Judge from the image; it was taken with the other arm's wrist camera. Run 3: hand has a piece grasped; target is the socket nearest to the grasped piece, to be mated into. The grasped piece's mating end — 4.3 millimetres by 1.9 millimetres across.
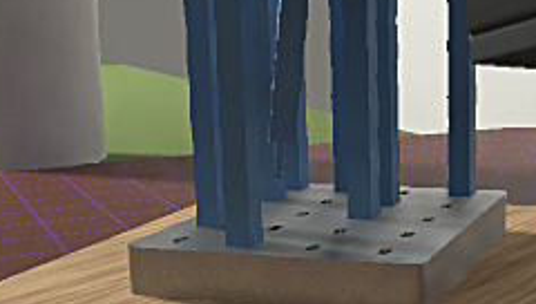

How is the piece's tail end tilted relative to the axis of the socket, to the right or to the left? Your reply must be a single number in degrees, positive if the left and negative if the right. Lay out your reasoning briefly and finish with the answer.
Lower end at (278, 175)
30 mm back along its center line: (289, 45)
If it were straight, that would be at (273, 41)
The difference has a component of 16.2 px to the right
At about 4.56 px/mm, that's 16.2 / 4.56 = 3.6 mm
Its tail end leans asin(3.6 / 30) = 7° that way, so its lower end points to the left
Answer: -7
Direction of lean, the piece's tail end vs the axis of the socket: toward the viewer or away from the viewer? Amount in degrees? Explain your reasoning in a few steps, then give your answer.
If it were straight, the piece would be seen about 81° from end-on
It's seen about 69° from end-on
Its tail end leans 81 - 69 = 12° toward the viewer, so its lower end points away from the viewer
Answer: Toward, 12°
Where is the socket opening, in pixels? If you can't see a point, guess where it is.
(275, 227)
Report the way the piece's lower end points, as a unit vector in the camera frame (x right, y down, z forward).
[-0.09, 0.91, 0.40]
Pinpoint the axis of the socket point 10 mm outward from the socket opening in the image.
(273, 185)
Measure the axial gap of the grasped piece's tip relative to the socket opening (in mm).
13.0 mm
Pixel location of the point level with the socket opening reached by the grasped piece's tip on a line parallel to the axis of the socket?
(280, 230)
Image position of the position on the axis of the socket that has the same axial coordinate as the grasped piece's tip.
(273, 172)
